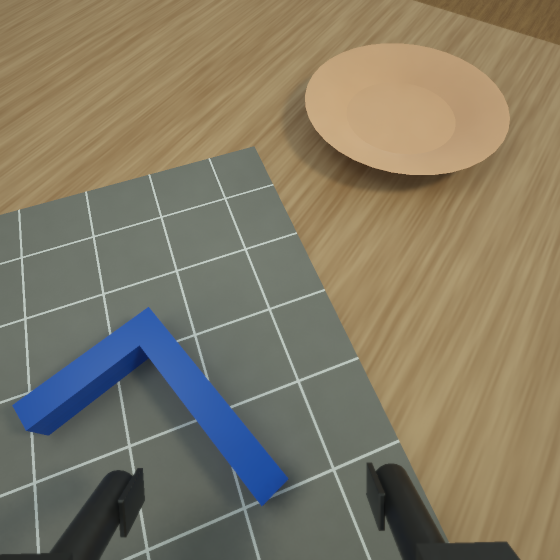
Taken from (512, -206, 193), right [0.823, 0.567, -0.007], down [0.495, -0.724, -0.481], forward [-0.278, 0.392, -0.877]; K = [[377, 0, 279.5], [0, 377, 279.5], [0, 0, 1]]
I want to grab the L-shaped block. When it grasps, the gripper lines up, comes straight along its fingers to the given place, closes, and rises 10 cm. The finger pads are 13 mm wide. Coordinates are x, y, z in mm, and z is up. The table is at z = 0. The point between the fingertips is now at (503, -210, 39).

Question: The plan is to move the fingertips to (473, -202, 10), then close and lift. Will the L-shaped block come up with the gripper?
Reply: Yes.
